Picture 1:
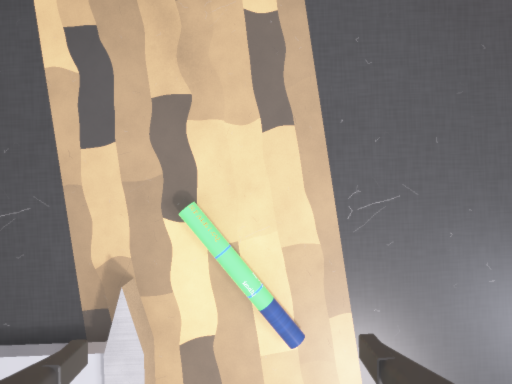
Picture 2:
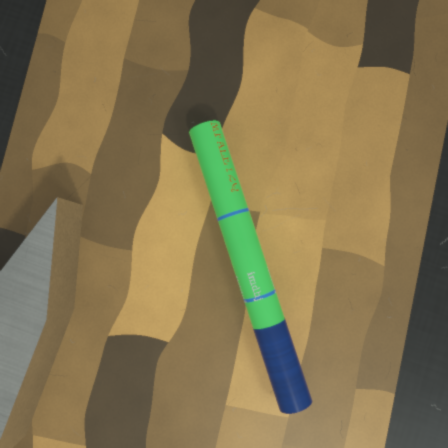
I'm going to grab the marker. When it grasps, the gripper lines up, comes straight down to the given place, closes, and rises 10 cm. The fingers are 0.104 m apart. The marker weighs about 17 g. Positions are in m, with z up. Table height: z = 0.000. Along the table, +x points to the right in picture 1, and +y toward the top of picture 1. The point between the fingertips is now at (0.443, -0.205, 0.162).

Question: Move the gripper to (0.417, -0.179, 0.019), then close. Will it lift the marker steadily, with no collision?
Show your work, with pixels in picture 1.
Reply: Open fingertips: (134, 235) and (269, 233)
Their height above the table: 0.019 m
Way in: clear.
Between the pads: nothing. They close 0.003 m short of it.
Answer: No

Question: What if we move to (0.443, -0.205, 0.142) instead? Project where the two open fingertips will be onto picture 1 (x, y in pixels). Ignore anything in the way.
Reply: (108, 331) and (344, 326)

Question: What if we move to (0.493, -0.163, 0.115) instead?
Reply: (225, 227) and (426, 224)

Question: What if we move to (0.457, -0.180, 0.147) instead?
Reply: (135, 276) and (379, 272)

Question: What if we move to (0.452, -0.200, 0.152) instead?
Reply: (119, 328) and (371, 323)

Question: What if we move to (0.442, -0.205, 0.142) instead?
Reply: (105, 331) and (341, 327)

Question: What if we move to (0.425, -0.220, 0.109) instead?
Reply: (97, 336) and (295, 332)
